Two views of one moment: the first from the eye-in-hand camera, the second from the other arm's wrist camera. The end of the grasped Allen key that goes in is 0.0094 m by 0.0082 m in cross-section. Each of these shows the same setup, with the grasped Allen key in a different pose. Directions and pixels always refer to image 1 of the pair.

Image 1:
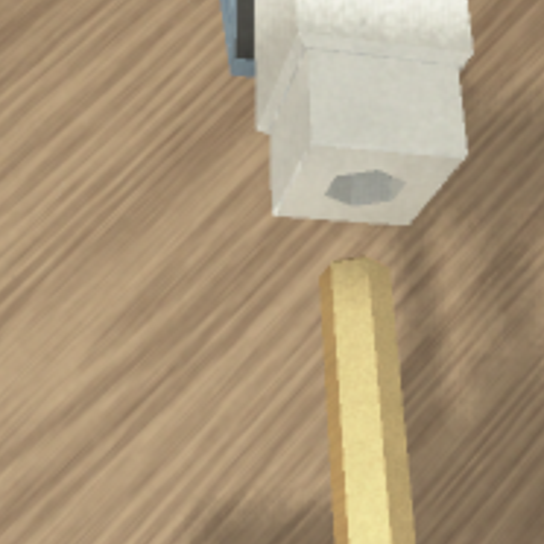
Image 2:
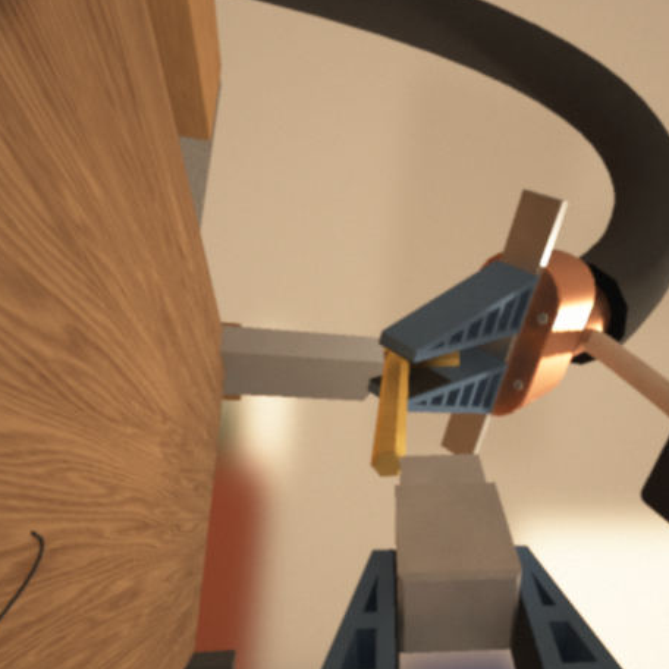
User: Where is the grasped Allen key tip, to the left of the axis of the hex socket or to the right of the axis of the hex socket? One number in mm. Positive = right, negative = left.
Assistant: -2.0
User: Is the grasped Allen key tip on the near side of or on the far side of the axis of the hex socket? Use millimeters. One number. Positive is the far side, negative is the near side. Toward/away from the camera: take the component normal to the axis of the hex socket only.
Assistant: 13.2
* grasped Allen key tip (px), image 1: [353, 269]
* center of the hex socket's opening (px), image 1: [364, 188]
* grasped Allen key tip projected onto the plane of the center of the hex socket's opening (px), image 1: [351, 233]
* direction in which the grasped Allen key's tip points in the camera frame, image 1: [-0.05, -0.89, 0.46]

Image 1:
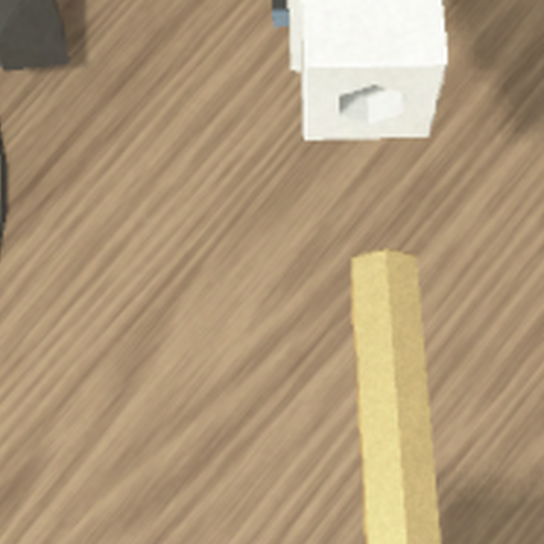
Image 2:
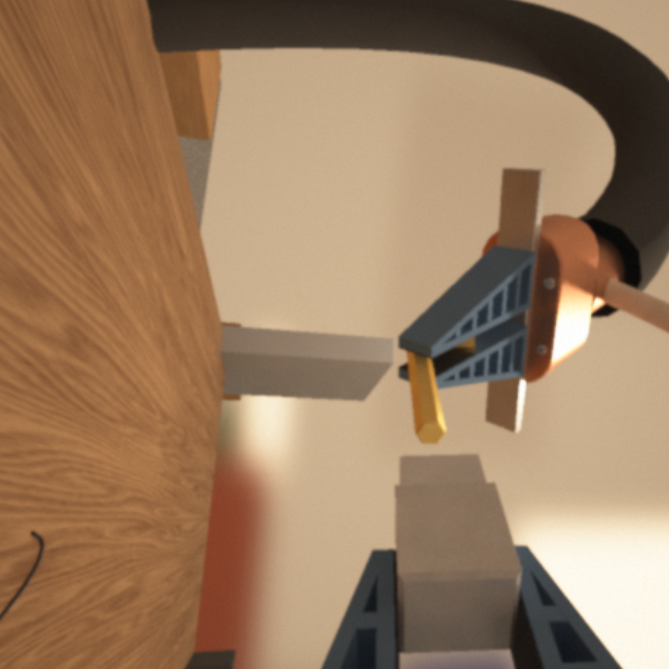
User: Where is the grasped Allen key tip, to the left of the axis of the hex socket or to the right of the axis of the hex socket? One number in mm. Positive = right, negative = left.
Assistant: 0.0
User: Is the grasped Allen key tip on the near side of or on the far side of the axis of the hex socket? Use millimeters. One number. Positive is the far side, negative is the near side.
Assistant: 0.0
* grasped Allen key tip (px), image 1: [382, 260]
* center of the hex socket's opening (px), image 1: [371, 104]
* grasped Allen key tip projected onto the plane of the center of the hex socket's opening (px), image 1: [371, 104]
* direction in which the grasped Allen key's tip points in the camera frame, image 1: [-0.04, -0.91, 0.40]

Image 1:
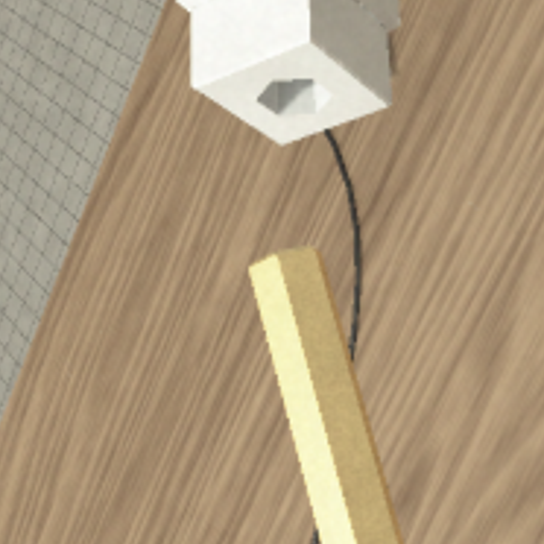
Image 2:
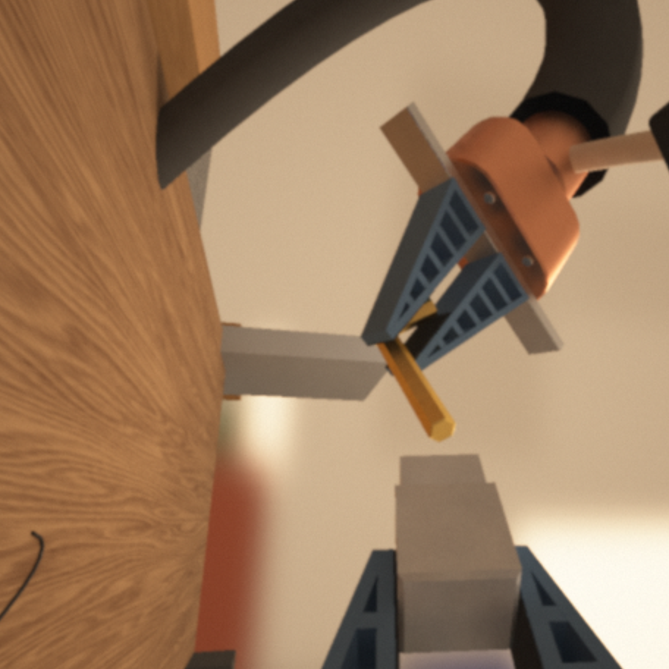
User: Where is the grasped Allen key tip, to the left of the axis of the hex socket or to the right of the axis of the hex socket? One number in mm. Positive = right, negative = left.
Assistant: -1.8
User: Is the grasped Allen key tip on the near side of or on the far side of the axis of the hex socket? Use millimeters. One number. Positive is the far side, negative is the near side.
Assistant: -3.3
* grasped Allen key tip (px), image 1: [284, 256]
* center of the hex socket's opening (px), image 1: [294, 97]
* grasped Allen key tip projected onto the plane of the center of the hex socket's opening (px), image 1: [279, 84]
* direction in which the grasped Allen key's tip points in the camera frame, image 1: [-0.27, -0.94, 0.22]

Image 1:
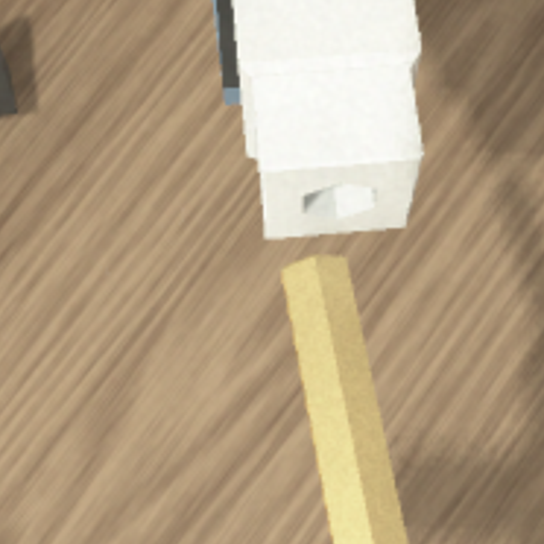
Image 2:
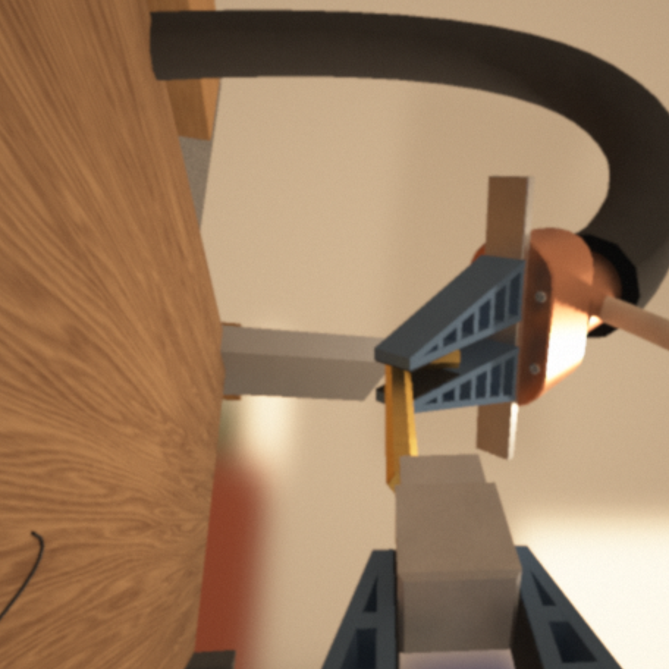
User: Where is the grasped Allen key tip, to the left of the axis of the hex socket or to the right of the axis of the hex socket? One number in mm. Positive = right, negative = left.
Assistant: -4.2
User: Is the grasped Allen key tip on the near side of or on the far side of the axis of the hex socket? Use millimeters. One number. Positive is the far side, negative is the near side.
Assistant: 8.8
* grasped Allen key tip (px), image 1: [313, 266]
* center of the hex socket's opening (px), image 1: [339, 201]
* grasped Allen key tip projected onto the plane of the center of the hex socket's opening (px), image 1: [309, 233]
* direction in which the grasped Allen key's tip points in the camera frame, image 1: [-0.19, -0.90, 0.39]

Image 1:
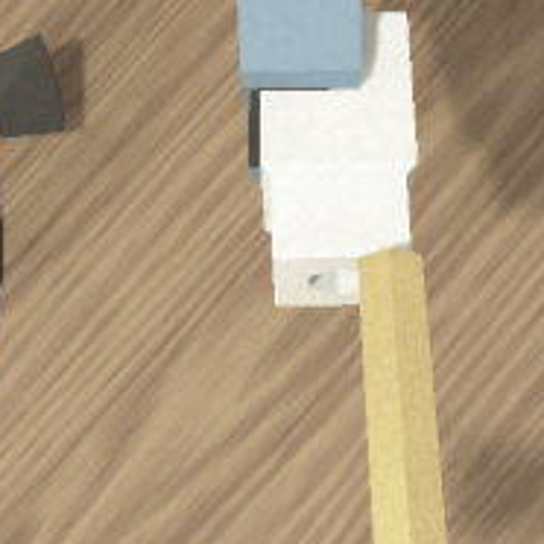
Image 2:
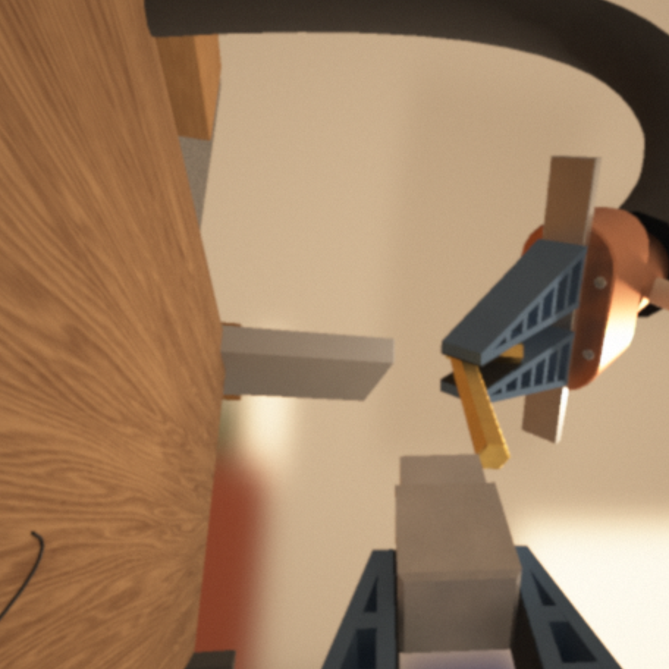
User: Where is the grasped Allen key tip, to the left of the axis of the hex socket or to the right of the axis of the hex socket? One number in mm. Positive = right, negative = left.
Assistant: 6.9
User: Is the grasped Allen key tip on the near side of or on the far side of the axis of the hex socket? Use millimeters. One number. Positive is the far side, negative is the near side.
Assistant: -14.1
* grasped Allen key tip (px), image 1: [389, 260]
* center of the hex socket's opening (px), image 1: [339, 282]
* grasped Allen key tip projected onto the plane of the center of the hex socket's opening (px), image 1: [388, 241]
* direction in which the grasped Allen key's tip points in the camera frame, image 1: [-0.04, -0.91, 0.40]
